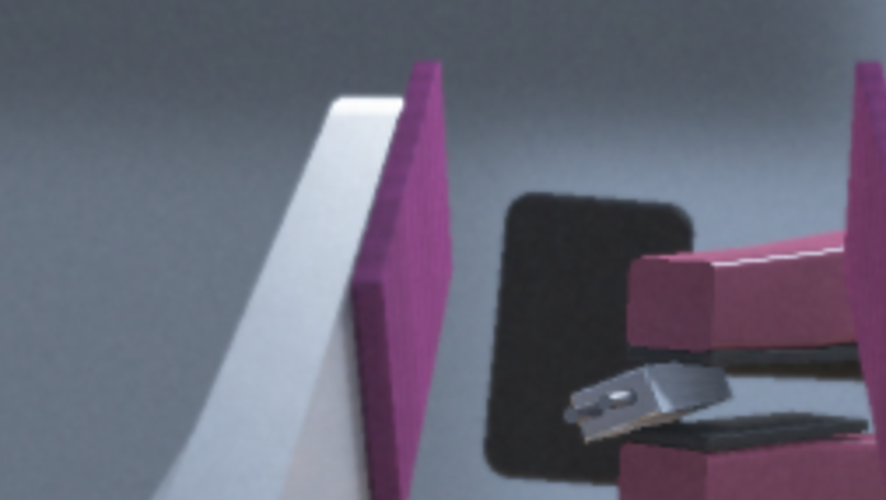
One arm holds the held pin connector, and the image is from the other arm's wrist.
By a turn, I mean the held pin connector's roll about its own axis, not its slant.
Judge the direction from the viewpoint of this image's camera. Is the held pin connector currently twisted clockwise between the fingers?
No
